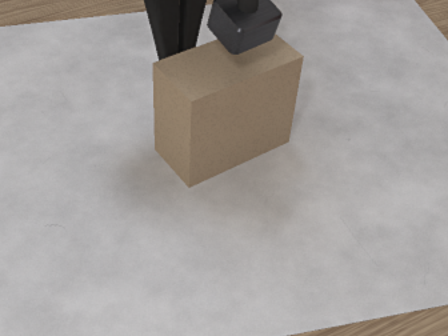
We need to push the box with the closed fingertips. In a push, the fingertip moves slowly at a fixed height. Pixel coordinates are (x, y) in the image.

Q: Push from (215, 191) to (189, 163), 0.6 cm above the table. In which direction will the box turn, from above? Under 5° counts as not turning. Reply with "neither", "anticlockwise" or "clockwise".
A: clockwise
